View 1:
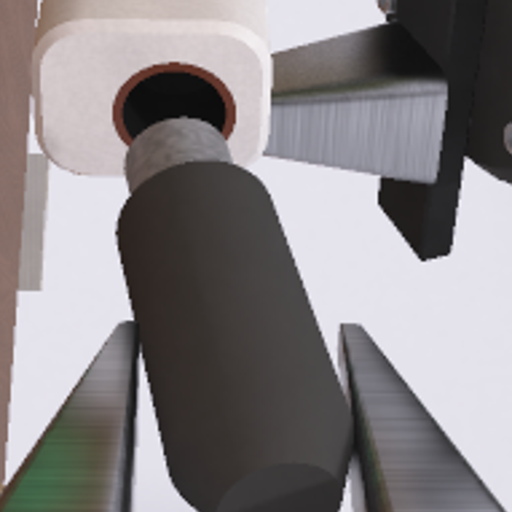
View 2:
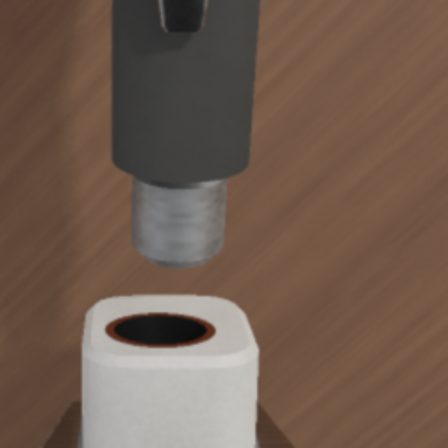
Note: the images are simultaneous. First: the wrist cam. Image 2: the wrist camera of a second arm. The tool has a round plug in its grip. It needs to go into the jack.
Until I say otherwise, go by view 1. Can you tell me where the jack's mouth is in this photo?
[174, 114]
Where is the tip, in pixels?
[173, 152]
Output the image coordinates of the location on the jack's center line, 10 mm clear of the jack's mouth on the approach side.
[173, 162]
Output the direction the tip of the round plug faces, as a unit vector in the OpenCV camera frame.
[-0.17, -0.56, 0.81]
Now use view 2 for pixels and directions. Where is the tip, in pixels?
[176, 254]
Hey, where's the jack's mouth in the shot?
[160, 329]
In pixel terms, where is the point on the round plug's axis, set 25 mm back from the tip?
[183, 76]
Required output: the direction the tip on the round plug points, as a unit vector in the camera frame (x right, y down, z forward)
[-0.01, 0.89, 0.45]
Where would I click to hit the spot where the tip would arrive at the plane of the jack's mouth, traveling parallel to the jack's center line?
[175, 329]
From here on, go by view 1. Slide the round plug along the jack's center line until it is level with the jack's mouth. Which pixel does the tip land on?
[174, 100]
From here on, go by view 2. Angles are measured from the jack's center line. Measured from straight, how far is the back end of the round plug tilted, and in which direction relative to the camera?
11°, toward the camera
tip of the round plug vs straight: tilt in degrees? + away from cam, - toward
+11°
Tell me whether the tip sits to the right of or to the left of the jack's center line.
right
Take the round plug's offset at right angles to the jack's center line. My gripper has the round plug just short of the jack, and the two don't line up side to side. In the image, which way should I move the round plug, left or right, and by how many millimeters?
Left, 2.2 mm
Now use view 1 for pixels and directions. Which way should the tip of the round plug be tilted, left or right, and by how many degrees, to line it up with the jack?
Right, 11 degrees
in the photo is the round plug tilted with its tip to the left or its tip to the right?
left
